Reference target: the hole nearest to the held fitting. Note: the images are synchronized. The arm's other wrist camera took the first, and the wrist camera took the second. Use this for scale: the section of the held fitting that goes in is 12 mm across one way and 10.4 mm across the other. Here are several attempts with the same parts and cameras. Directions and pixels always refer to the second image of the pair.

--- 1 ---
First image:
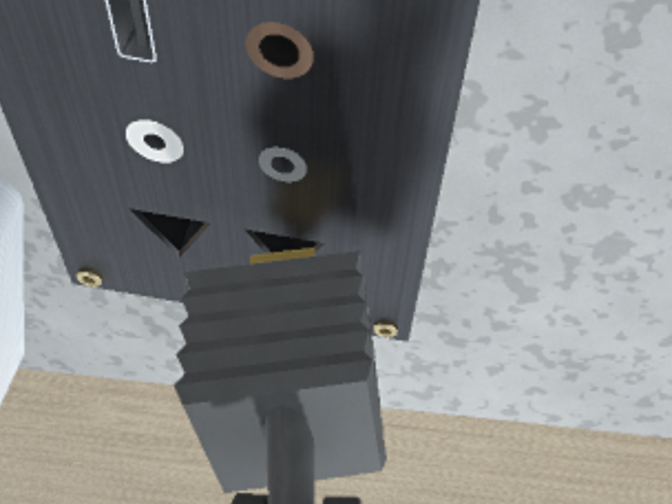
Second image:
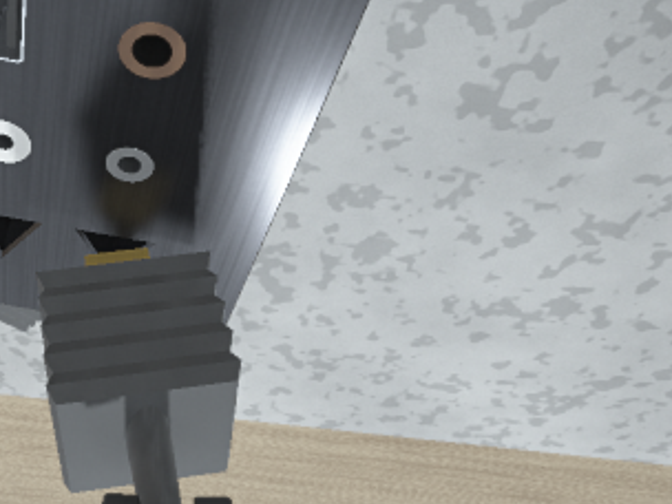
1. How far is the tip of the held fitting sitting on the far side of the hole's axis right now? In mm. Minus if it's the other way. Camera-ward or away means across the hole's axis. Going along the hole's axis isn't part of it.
-2
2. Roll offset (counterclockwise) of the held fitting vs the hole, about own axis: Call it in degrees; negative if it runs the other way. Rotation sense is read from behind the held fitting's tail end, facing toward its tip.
9
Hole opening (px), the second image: [112, 250]
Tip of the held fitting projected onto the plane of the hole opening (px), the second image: [119, 245]
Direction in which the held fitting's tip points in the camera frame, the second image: [-0.14, -0.75, 0.65]

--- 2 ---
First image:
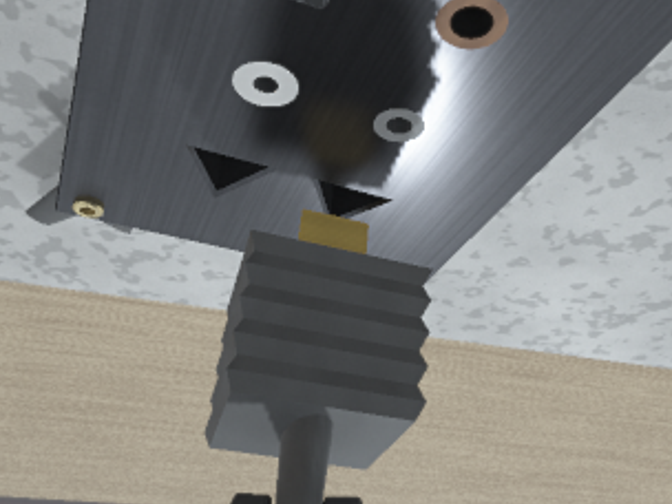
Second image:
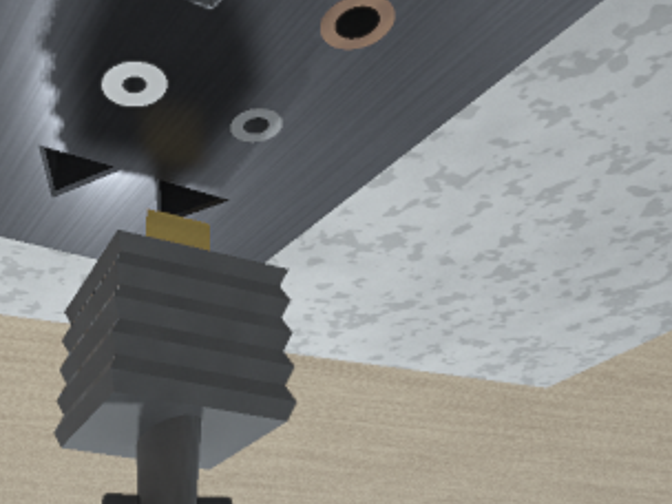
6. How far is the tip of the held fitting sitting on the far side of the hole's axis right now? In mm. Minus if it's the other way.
-1
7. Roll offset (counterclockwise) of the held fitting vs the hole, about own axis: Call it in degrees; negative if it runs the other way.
7
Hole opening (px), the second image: [181, 202]
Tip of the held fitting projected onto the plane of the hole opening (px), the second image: [170, 198]
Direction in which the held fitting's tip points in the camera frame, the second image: [0.04, -0.88, 0.48]

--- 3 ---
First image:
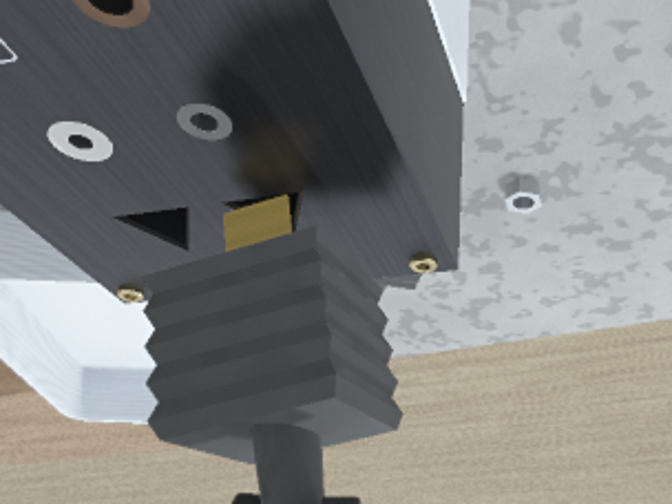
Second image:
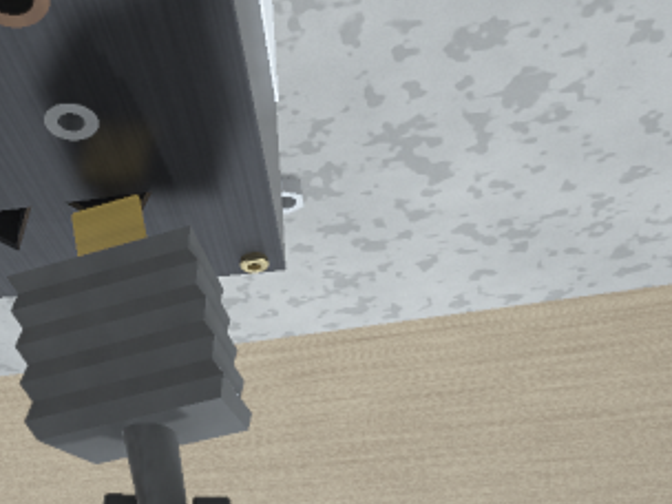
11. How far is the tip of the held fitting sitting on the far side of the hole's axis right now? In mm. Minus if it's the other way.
-3
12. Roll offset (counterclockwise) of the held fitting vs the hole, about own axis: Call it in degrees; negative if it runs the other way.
1
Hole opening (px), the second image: [115, 211]
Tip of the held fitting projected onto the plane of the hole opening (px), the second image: [111, 202]
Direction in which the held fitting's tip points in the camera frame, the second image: [-0.17, -0.92, 0.36]

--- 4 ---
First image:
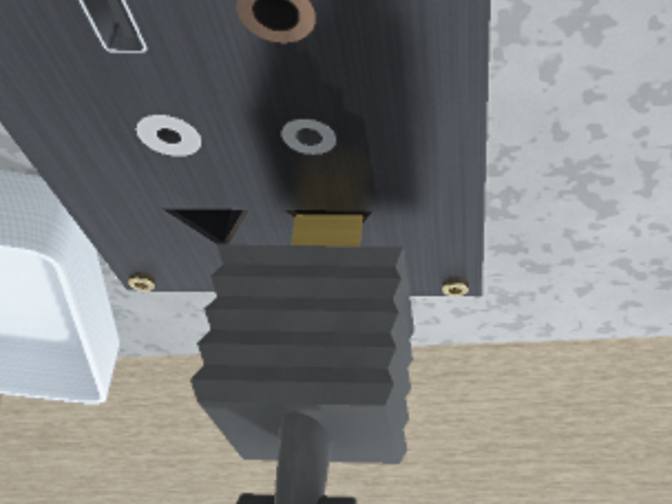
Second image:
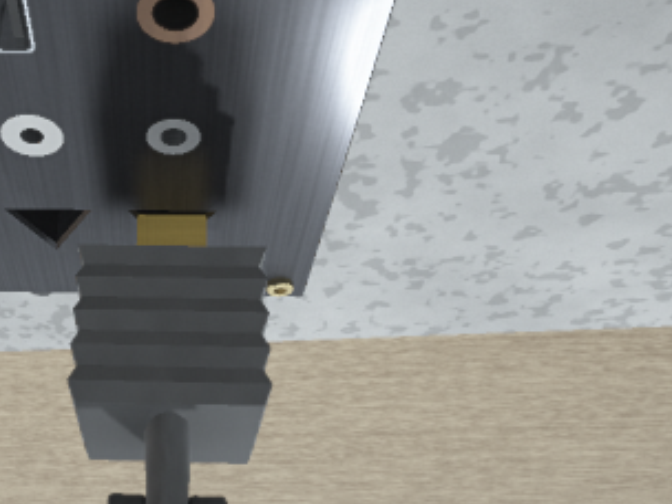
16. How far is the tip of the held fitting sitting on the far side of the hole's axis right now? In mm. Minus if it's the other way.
0
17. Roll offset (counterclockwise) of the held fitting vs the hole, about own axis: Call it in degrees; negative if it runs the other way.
0
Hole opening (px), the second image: [171, 225]
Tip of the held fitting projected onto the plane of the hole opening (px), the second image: [171, 225]
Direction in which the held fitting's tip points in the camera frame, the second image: [0.04, -0.88, 0.48]
